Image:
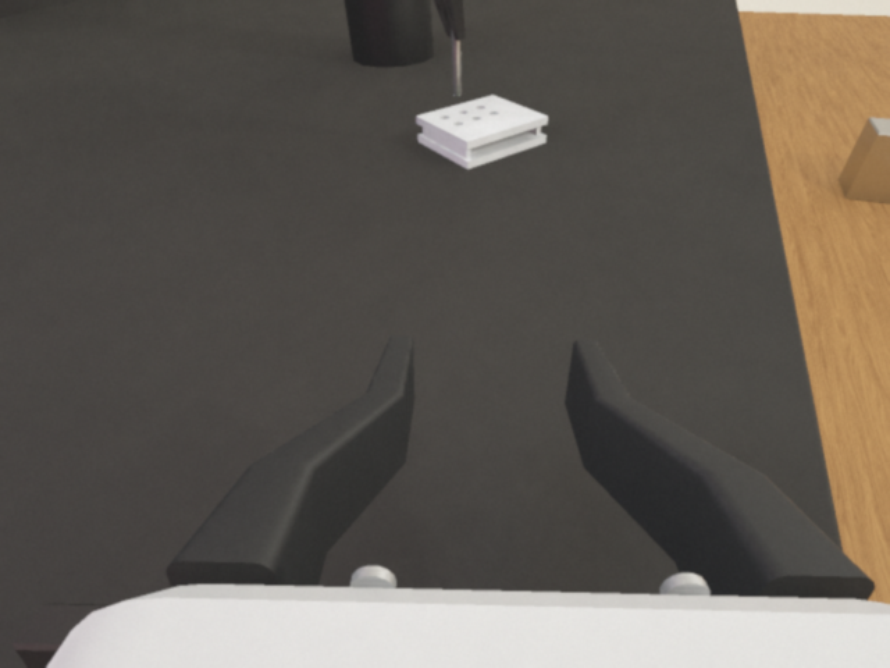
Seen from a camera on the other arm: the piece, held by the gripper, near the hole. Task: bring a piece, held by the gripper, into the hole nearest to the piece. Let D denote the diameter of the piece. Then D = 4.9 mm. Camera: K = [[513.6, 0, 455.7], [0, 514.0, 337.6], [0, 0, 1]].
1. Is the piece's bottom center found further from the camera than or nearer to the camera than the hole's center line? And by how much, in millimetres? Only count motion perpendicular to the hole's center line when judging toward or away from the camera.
Hard to tell from this view: somewhere between 8.0 mm nearer and 2.0 mm further. A closer look or another angle would help.

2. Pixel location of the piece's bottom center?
(457, 95)

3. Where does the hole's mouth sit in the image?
(458, 123)

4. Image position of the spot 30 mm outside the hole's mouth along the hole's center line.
(456, 69)

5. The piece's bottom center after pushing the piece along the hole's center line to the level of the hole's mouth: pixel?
(458, 124)
